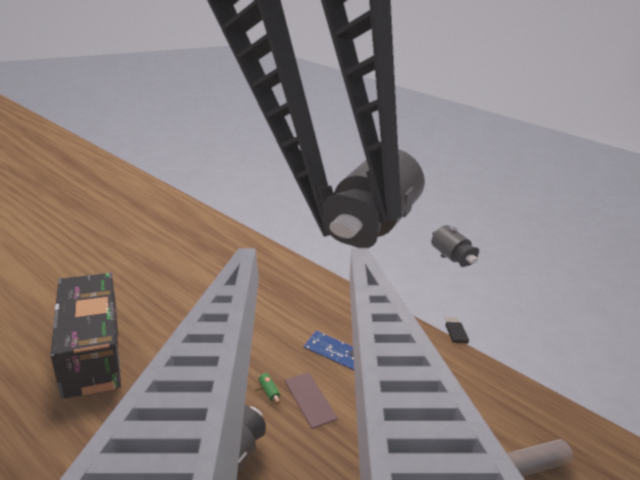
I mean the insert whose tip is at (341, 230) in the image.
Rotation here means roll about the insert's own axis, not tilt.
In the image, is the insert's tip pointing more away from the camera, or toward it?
Toward
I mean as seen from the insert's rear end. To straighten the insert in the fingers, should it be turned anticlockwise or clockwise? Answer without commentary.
Clockwise
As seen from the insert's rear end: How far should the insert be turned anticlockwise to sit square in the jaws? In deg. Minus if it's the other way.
-30
